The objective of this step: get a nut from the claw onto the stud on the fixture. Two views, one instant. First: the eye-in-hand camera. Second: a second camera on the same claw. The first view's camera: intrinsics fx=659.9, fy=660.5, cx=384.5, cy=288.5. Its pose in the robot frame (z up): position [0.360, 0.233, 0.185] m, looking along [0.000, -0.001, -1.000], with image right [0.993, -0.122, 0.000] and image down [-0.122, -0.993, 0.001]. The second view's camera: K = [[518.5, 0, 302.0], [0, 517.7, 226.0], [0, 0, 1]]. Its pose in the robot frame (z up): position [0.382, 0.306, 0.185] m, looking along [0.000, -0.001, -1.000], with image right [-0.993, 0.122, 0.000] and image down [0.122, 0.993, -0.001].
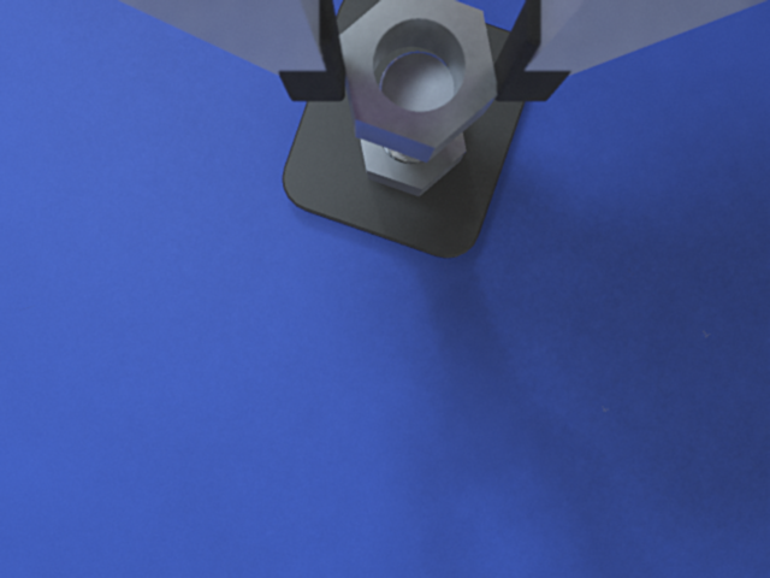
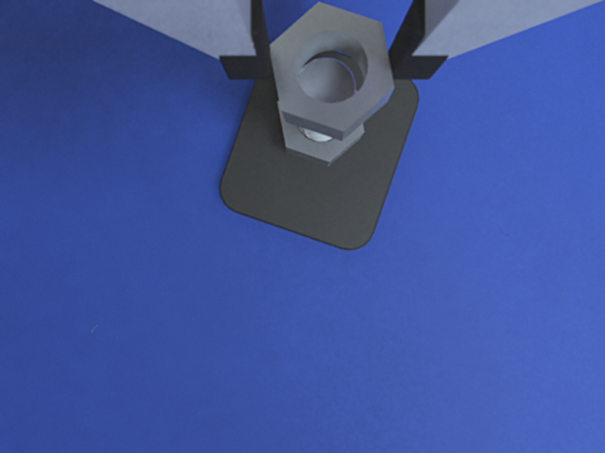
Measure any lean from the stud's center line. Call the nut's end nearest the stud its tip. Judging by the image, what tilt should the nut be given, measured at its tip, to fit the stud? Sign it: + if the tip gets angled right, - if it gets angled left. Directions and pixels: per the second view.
-3°
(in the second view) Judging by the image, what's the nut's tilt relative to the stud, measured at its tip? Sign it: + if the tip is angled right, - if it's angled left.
3°
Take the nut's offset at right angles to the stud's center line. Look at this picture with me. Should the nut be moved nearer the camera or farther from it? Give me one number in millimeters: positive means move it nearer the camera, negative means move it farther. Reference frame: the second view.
+1 mm
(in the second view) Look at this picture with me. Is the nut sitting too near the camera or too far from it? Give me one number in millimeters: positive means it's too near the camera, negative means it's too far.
-1 mm
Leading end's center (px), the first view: (412,88)
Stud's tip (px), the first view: (417,89)
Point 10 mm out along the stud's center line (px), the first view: (420,72)
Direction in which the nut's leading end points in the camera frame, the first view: [-0.05, 0.00, 1.00]
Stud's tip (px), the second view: (325,87)
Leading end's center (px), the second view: (330,83)
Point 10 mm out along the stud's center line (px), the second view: (327,75)
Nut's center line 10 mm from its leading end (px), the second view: (331,71)
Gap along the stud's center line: 2 mm
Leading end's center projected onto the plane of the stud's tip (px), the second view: (330,85)
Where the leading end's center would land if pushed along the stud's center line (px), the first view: (412,91)
